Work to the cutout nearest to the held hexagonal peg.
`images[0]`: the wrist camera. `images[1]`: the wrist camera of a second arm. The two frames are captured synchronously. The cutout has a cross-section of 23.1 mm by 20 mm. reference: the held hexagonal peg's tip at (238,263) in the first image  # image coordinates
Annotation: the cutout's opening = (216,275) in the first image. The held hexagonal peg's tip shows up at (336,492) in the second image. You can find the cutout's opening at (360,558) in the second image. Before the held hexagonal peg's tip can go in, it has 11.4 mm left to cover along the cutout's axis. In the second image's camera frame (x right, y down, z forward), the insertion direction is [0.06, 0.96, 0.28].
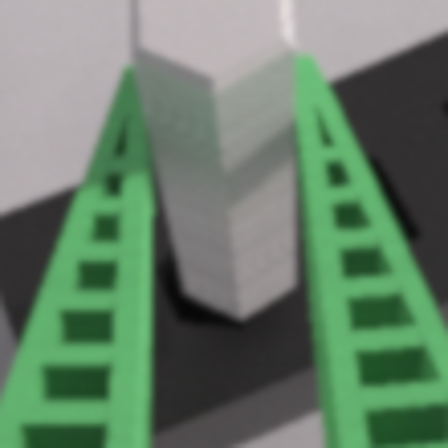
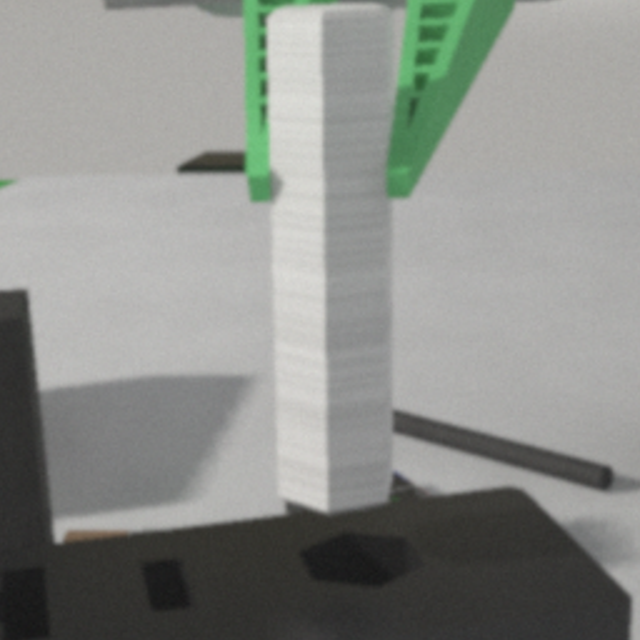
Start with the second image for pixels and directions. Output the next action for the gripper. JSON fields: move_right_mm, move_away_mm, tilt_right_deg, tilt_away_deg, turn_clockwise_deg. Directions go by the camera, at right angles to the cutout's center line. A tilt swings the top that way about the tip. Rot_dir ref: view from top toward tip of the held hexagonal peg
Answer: {"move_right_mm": 3.8, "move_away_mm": -2.7, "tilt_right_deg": -2, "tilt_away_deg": 1, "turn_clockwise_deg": -22}
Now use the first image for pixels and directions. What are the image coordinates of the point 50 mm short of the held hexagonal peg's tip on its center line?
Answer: (224,135)
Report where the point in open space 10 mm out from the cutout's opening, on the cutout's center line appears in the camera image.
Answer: (214,256)
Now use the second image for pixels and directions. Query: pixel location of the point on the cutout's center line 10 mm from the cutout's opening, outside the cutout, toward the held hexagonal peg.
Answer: (358,505)
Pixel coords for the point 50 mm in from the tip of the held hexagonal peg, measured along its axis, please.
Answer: (333,212)
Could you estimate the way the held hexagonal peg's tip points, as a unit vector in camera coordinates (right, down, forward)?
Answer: [0.03, 0.96, 0.29]
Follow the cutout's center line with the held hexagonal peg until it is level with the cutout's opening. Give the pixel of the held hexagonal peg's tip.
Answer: (338,552)
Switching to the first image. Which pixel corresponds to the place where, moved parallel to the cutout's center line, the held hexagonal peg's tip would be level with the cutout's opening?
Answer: (239,285)
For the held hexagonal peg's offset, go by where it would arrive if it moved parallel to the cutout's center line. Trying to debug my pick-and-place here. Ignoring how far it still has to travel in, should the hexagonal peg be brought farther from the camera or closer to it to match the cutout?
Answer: Farther
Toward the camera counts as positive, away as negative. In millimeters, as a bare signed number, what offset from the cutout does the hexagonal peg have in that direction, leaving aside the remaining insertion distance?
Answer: 2.1
